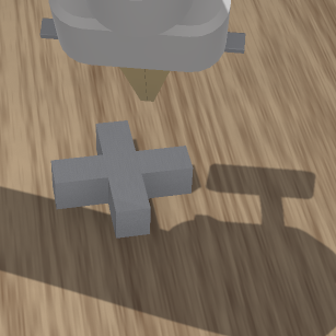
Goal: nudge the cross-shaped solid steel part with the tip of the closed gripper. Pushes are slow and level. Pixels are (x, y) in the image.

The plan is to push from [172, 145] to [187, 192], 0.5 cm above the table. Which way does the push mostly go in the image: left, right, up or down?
down

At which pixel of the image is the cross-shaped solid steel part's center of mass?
[122, 177]

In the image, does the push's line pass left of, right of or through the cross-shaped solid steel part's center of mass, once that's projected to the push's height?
Right of it

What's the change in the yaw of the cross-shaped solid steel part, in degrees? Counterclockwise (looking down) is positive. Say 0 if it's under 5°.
-37
